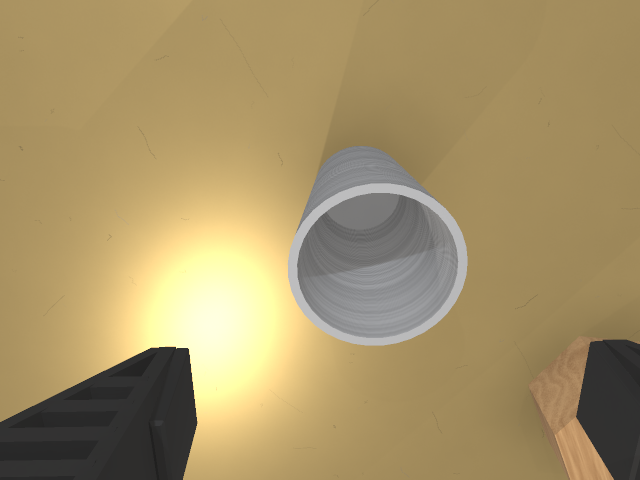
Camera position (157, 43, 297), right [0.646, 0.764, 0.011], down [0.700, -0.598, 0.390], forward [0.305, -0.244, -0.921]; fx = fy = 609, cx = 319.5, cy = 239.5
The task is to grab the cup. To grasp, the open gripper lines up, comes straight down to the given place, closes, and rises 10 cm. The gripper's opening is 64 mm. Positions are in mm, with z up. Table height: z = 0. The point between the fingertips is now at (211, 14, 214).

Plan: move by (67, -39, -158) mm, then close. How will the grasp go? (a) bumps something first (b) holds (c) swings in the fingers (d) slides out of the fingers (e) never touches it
d
